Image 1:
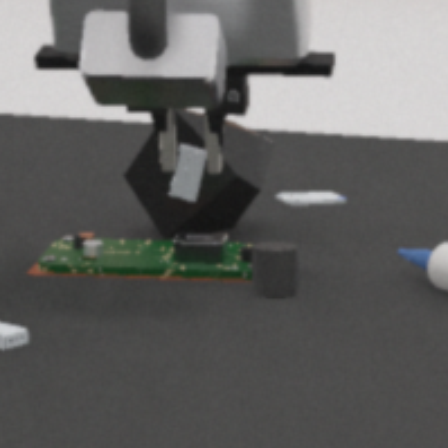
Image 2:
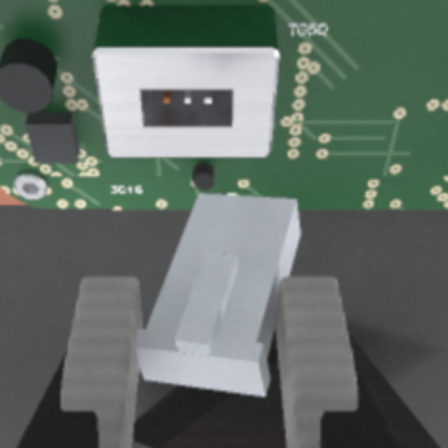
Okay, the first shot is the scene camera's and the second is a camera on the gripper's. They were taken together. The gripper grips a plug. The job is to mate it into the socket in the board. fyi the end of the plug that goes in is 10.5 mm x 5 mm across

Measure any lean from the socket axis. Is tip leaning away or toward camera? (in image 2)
toward
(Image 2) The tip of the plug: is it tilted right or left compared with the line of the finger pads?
Right
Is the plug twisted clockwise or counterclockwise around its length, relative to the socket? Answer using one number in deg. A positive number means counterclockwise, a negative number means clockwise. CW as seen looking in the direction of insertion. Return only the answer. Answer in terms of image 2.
10
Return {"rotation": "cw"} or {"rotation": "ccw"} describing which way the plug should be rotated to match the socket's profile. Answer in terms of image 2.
{"rotation": "cw"}
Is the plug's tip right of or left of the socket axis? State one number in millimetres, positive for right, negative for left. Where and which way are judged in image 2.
7.1
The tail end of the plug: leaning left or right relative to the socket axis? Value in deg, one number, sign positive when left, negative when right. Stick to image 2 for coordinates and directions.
15
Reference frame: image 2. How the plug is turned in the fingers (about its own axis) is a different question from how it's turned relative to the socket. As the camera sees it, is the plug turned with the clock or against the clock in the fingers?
against
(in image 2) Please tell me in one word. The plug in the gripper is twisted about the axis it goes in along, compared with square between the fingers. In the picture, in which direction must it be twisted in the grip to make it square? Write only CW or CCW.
CW
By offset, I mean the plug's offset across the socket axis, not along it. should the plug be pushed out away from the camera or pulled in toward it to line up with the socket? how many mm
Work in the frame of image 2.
pulled in toward the camera, 0.7 mm
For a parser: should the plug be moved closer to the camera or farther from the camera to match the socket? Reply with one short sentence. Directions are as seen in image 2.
It should be moved closer to the camera.
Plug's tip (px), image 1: (182,197)
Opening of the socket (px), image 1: (200,237)
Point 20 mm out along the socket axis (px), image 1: (199,190)
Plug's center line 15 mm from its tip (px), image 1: (191,162)
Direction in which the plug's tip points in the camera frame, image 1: [-0.28, 0.89, 0.36]
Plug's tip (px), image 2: (250,211)
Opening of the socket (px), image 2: (187,108)
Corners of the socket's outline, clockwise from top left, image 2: (139,88), (234,88), (232,127), (142,127)
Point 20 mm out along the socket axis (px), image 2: (183,229)
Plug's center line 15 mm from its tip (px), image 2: (214,322)
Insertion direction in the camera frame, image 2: [0.00, -0.80, 0.59]
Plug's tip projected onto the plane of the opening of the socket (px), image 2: (246,113)
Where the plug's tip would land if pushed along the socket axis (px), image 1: (184,236)
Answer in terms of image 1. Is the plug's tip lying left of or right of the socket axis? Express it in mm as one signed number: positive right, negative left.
-6.8
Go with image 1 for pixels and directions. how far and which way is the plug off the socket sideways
6.8 mm left
